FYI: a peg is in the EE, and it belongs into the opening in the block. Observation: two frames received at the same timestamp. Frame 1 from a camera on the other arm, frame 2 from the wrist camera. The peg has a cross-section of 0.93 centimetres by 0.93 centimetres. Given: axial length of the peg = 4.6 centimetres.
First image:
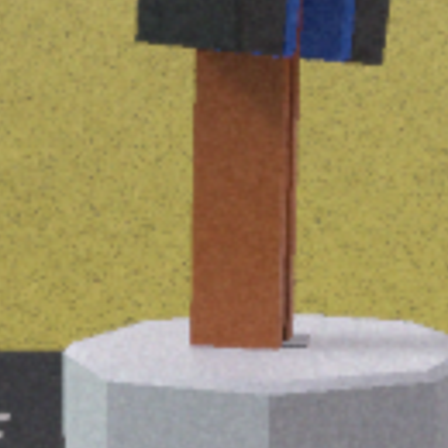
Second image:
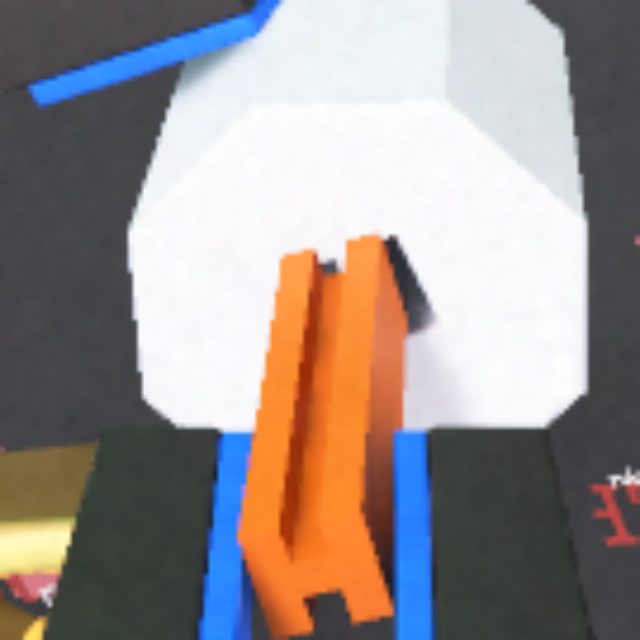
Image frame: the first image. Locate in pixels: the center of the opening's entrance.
[262, 340]

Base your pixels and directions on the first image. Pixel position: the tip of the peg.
[242, 340]

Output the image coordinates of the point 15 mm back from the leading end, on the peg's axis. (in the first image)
[245, 199]

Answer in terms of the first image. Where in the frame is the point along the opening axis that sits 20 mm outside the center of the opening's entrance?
[262, 153]

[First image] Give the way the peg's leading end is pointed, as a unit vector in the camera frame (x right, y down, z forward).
[-0.03, 0.99, 0.13]

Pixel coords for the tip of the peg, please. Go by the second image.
[344, 287]

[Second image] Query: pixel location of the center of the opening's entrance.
[369, 298]

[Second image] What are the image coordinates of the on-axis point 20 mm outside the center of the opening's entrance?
[360, 404]

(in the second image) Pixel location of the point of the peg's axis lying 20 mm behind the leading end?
[333, 397]

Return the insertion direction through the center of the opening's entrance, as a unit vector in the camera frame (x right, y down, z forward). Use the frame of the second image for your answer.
[0.04, -0.39, 0.92]

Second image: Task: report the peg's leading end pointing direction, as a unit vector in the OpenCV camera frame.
[0.04, -0.41, 0.91]

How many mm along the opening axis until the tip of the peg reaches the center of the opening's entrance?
0.2 mm

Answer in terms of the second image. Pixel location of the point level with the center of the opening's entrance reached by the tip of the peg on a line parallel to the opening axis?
[344, 286]

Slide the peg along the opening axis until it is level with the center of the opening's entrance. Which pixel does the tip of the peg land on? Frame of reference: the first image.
[242, 343]

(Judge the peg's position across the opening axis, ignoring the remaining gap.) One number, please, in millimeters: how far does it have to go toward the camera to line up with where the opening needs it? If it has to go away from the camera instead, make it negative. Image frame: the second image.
-1.0 mm

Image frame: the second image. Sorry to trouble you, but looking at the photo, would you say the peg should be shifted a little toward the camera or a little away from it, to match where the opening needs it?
away

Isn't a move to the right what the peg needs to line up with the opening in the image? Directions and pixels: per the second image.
Yes

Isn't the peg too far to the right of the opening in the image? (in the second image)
No

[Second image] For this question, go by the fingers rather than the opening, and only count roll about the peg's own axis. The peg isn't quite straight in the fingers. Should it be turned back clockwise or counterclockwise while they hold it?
It should be turned back clockwise, 15 degrees.

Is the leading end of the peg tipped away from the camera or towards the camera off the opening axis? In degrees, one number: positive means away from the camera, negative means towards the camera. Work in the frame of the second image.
-1

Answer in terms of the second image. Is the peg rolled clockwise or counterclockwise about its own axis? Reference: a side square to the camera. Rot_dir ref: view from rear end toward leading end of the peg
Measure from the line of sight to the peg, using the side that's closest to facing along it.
Counterclockwise

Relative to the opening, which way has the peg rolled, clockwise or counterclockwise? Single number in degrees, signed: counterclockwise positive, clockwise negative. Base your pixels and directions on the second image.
-10

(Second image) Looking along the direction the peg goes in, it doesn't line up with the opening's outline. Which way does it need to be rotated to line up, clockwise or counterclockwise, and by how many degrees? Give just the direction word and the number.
counterclockwise 10

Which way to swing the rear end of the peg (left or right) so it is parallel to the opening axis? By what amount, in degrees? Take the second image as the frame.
0°
